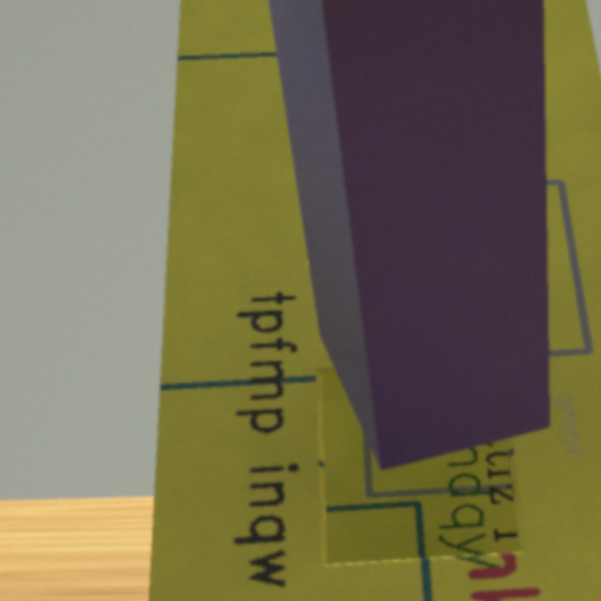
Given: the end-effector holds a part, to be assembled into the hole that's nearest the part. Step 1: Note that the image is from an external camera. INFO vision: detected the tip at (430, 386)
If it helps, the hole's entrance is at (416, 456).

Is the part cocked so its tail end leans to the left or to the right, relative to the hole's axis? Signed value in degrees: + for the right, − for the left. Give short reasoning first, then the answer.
Tip at (430, 386)
50 mm back along its center line: (399, 28)
If it were straight, that would be at (419, 75)
The difference has a component of 17.8 px to the left
At about 9.21 px/mm, that's 17.8 / 9.21 = 1.9 mm
Its tail end leans asin(1.9 / 50) = 2° that way, so its tip points to the right
=> -2
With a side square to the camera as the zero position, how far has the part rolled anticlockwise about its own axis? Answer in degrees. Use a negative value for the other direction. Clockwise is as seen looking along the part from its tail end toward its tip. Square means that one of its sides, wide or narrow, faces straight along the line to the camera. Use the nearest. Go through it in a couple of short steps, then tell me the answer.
Across its tip, its midline runs from (358, 404) to (502, 369)
Square to the camera, that would run from (355, 392) to (506, 380)
So it's rolled about 14° anticlockwise
=> 14
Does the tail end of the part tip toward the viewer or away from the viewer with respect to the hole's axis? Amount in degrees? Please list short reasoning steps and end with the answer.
If it were straight, the part would be seen about 41° from end-on
It's seen about 52° from end-on
Its tail end leans 52 - 41 = 11° away from the viewer, so its tip points toward the viewer
=> 11° away
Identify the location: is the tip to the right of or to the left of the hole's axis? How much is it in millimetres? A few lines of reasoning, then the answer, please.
Tip at (430, 386), hole at (416, 456)
Gap along the axis ≈ 14.9 mm
Pushed straight in, it lands at (433, 455)
Its miss has a component of 16.7 px to the right
Scale that way ≈ 6.94 px/mm
Offset = 16.7 / 6.94 = 2.4 mm
=> 2.4 mm right
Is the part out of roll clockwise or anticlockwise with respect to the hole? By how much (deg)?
14° anticlockwise
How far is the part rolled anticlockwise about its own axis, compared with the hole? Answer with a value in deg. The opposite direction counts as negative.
14
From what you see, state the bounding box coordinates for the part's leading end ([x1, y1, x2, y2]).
[331, 312, 538, 469]
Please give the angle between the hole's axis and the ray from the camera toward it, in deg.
39
